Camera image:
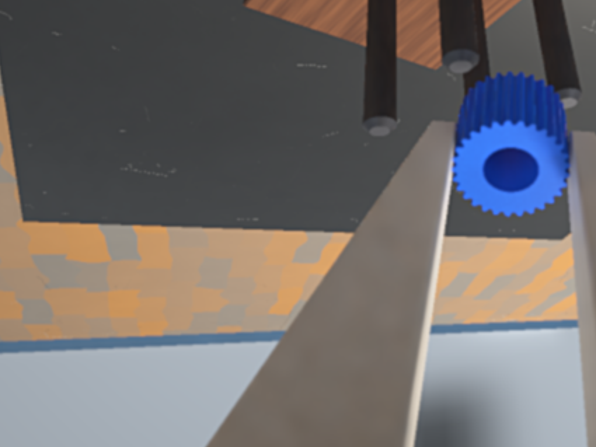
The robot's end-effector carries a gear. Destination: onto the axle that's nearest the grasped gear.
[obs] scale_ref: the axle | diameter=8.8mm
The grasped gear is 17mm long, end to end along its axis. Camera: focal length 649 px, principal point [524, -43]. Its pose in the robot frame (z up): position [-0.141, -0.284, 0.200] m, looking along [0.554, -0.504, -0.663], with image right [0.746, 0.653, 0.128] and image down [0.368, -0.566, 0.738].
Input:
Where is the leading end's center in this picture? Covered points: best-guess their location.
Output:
[512, 116]
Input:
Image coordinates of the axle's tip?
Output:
[460, 66]
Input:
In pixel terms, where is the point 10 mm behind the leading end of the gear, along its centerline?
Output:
[511, 145]
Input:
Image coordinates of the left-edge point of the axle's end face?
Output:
[449, 68]
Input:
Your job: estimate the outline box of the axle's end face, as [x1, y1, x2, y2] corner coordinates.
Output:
[449, 60, 471, 72]
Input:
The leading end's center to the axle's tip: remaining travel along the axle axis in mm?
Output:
13.6 mm
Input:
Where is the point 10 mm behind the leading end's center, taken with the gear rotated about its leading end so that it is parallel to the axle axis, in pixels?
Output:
[517, 159]
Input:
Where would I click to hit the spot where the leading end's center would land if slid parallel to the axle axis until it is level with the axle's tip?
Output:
[505, 64]
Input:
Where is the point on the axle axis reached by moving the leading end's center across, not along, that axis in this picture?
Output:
[464, 119]
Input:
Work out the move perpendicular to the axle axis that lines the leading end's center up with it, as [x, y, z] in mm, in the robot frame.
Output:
[-8.6, -6.1, 0.0]
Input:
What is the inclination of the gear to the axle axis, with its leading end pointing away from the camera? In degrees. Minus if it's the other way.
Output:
25.8
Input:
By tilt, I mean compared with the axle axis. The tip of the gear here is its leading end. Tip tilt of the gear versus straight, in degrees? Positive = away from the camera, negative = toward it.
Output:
+25.8°
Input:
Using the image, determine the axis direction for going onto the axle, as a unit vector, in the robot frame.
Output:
[0.00, 0.00, -1.00]
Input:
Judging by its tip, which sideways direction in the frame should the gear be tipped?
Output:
Left
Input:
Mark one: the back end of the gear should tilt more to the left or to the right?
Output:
right
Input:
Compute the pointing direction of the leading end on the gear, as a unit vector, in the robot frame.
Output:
[0.37, -0.25, -0.89]
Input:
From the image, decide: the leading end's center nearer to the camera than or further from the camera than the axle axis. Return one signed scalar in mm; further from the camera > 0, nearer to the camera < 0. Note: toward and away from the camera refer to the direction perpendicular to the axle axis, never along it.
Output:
1.1
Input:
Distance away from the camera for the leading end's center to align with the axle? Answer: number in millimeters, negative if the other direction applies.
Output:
-1.1
